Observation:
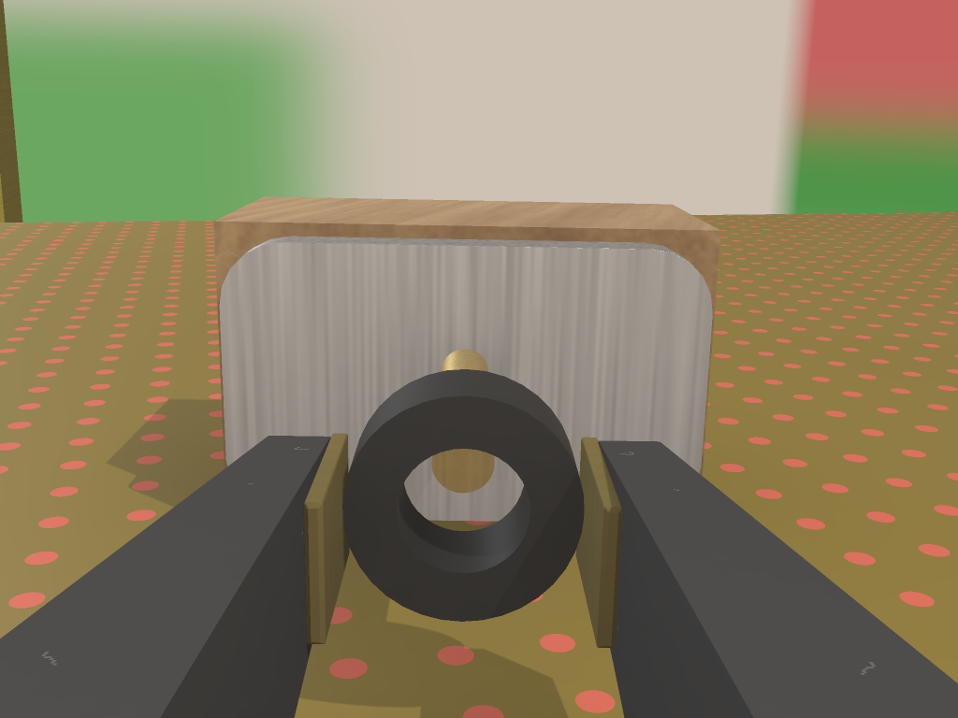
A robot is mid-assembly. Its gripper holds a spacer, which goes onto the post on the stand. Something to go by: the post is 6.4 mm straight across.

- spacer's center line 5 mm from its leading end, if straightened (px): x=463, y=493
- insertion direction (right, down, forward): [-0.01, -0.24, 0.97]
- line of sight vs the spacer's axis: 21°
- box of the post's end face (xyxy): [431, 433, 494, 492]
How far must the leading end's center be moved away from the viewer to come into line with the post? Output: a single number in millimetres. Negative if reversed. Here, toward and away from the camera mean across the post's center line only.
-0.3
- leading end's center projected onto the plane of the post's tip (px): x=464, y=466
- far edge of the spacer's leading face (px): x=462, y=575
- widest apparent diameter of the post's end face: 63 px
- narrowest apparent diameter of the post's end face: 59 px
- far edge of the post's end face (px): x=462, y=492
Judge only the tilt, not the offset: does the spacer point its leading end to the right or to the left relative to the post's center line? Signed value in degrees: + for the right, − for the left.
0
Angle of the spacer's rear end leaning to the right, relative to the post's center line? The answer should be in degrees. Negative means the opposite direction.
0
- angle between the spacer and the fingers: 0°
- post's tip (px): x=463, y=463
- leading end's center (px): x=464, y=474
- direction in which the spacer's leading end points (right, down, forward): [-0.01, -0.24, 0.97]
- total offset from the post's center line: 0.4 mm
